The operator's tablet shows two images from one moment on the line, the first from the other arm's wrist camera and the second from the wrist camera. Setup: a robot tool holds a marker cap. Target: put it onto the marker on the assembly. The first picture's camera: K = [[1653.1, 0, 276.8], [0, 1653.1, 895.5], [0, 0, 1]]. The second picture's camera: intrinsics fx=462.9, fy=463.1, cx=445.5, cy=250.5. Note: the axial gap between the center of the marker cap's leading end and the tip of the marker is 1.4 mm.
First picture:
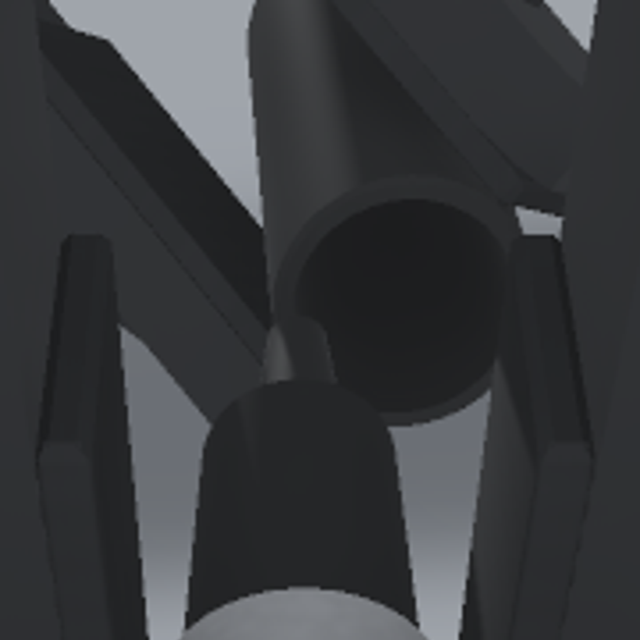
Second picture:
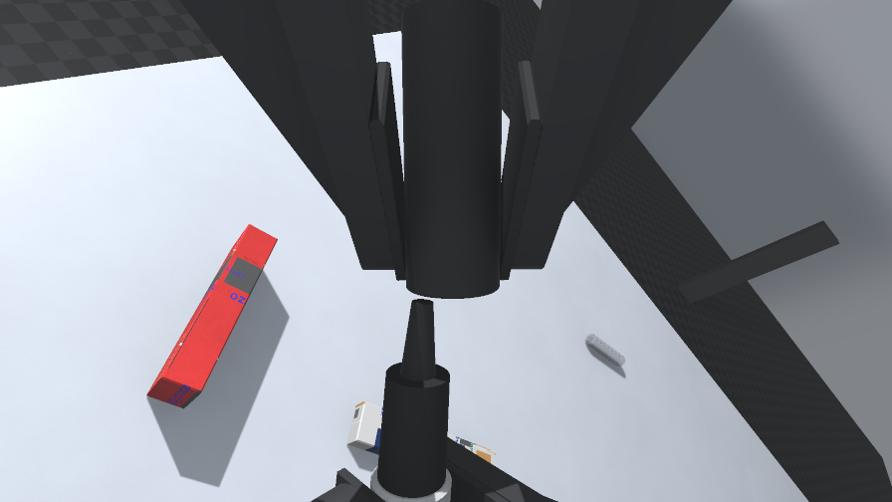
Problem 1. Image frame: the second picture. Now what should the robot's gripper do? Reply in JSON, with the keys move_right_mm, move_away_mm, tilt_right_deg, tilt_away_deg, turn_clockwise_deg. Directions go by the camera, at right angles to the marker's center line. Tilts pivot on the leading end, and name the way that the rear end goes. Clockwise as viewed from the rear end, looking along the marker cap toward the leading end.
{"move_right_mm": -4.1, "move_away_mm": -3.7, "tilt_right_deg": 4, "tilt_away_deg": 0, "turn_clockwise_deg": 0}
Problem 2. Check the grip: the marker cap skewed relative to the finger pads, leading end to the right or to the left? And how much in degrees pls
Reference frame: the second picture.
0 degrees
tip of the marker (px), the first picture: [297, 342]
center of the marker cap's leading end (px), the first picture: [404, 311]
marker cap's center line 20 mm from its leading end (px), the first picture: [370, 149]
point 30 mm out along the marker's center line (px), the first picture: [293, 81]
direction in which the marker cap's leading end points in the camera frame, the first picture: [0.05, 0.72, -0.69]
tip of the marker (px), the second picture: [422, 301]
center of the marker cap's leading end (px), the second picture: [452, 287]
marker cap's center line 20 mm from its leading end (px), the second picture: [452, 147]
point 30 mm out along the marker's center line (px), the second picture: [436, 75]
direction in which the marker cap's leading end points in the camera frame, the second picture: [0.00, 0.99, 0.15]
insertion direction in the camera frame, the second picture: [-0.07, 0.99, 0.15]
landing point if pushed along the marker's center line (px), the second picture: [452, 297]
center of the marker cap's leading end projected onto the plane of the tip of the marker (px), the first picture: [405, 326]
